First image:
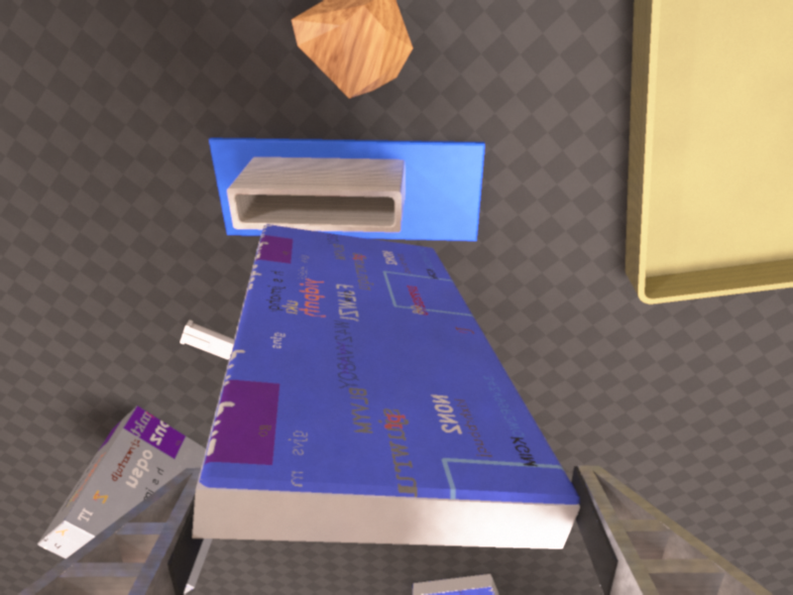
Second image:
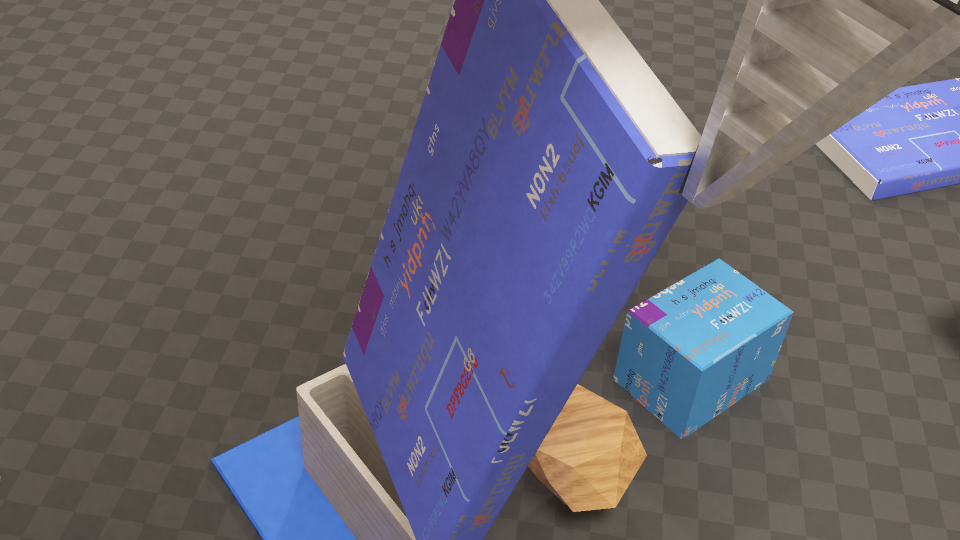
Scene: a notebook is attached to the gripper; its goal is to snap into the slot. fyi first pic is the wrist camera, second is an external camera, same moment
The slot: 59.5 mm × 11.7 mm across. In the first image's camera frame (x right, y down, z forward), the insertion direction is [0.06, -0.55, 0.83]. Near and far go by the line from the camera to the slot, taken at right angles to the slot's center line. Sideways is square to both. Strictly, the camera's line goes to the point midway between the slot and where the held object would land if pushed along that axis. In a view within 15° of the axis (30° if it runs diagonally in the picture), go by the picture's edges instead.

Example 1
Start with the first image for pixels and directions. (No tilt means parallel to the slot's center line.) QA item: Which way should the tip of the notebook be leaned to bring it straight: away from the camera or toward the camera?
The tip should be leaned 12° toward the camera.

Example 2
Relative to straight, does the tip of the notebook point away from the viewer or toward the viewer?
away

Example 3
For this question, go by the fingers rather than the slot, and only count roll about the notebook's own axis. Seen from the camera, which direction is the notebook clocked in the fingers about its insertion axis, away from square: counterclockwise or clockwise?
clockwise

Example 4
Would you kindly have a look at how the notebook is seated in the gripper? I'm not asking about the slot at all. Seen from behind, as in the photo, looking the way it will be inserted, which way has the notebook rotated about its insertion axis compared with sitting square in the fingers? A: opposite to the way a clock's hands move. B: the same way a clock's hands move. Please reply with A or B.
B

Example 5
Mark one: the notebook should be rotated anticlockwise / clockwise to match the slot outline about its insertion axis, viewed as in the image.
anticlockwise

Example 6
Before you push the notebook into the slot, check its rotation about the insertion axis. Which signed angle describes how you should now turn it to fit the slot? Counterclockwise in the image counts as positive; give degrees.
+12°

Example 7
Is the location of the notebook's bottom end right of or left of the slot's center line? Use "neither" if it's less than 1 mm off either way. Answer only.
right

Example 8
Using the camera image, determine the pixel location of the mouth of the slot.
[315, 210]

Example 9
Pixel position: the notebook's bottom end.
[349, 250]

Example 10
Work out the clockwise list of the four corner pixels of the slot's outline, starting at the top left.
[233, 194], [394, 197], [394, 226], [238, 223]

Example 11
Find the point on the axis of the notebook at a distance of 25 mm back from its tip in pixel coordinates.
[354, 278]

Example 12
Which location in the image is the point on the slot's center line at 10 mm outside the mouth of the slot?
[309, 222]

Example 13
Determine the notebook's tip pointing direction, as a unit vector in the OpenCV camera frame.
[-0.14, -0.42, 0.90]

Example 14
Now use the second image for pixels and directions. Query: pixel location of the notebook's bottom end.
[402, 452]

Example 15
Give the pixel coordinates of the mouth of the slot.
[385, 454]

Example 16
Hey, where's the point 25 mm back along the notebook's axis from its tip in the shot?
[429, 389]

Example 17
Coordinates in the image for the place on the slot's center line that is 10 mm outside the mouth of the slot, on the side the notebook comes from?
[384, 429]

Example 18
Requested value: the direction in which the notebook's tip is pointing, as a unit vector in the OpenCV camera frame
[-0.28, 0.66, 0.70]

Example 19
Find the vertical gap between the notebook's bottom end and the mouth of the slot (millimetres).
20.8

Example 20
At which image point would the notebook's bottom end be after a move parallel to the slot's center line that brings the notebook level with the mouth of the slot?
[402, 505]

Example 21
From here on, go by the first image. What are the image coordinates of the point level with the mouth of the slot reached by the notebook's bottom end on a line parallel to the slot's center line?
[356, 223]
